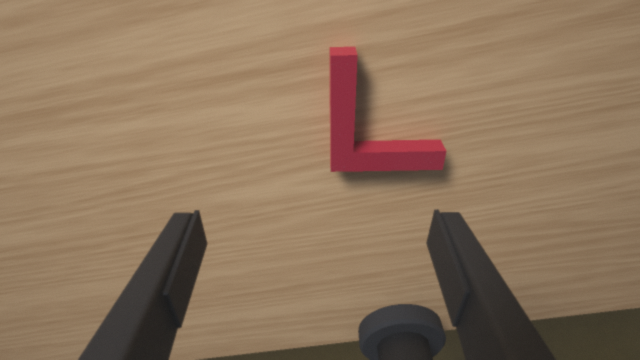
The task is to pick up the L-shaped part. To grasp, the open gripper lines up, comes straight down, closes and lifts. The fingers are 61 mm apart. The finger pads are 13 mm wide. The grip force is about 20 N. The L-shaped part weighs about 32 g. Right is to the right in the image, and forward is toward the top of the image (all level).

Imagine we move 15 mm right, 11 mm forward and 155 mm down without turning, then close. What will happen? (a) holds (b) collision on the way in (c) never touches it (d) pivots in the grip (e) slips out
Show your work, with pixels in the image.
Open fingertips: (289, 25) and (394, 25)
Their height above the table: 4 mm
Way in: clear.
Between the pads: nothing. They close 7 mm to the side of it.
Answer: c
